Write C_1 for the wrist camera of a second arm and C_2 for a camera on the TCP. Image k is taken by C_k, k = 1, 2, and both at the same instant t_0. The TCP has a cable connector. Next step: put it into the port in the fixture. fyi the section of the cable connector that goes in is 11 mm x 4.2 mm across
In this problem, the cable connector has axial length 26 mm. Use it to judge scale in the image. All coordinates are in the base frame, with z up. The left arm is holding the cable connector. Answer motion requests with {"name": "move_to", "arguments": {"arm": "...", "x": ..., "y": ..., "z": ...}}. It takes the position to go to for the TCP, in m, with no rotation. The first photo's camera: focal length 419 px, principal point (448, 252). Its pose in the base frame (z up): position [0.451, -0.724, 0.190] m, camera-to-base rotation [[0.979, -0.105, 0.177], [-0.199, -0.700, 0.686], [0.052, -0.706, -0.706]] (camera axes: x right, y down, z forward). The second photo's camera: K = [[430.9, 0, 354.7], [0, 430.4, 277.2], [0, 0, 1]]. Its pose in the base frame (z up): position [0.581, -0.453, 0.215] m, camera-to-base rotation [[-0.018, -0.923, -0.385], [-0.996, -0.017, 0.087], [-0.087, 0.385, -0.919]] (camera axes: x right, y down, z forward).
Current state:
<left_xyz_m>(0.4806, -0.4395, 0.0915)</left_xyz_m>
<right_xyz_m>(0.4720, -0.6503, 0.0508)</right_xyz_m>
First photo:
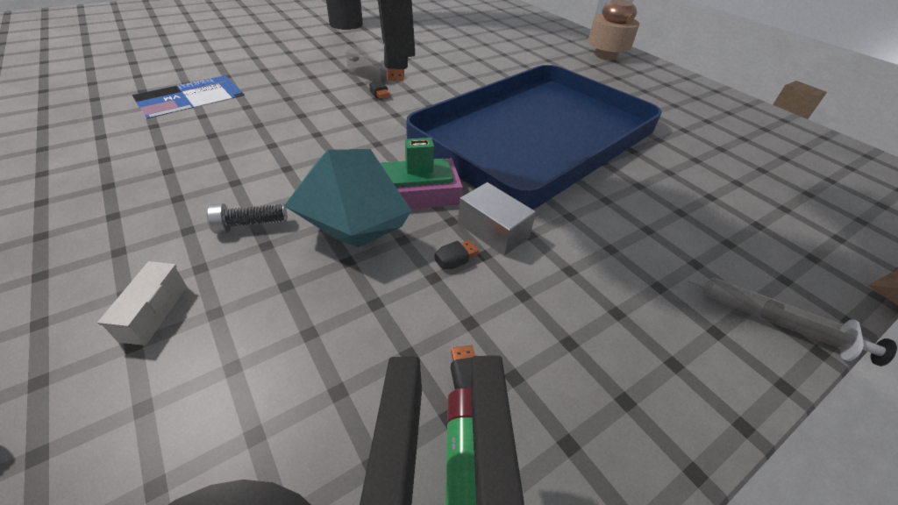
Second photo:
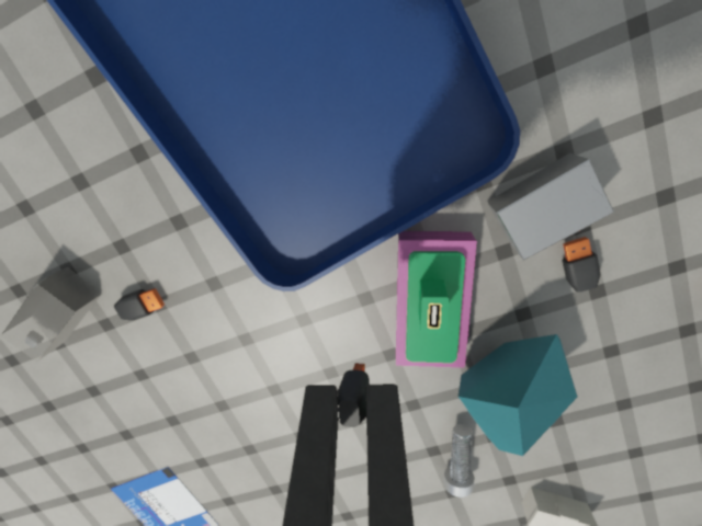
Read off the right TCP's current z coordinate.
0.0508
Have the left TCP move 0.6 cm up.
{"name": "move_to", "arguments": {"arm": "left", "x": 0.4806, "y": -0.4395, "z": 0.0975}}
